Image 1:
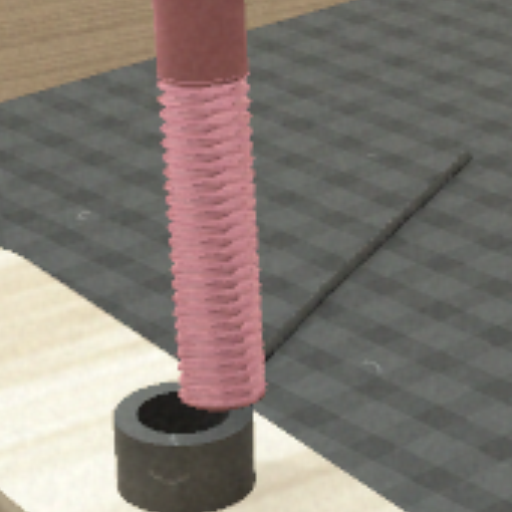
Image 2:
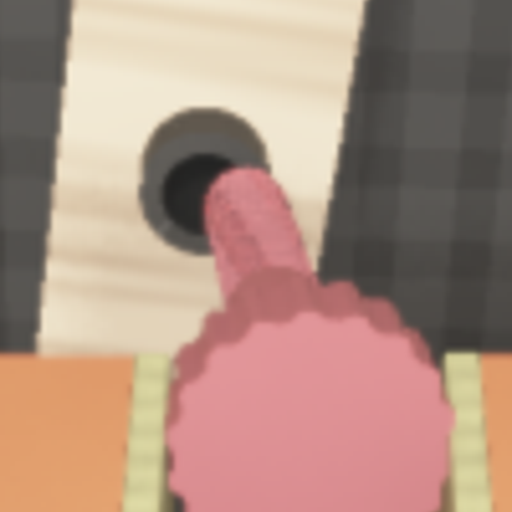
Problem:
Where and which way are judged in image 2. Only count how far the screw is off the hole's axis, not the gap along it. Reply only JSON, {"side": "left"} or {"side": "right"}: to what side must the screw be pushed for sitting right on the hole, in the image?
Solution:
{"side": "left"}
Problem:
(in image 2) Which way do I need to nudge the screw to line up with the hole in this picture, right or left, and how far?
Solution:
Left, 3.8 mm
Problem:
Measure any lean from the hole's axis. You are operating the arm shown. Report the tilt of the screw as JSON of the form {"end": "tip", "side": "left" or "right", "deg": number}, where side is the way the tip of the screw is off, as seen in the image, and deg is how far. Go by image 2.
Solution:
{"end": "tip", "side": "left", "deg": 3.3}
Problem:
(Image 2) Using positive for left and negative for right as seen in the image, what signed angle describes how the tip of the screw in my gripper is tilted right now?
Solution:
3.3°
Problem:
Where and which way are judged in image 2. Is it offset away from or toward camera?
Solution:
Away
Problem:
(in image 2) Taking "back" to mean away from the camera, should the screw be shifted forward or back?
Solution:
forward
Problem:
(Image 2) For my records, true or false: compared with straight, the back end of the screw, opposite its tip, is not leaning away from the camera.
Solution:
True
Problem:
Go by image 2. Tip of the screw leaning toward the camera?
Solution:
No
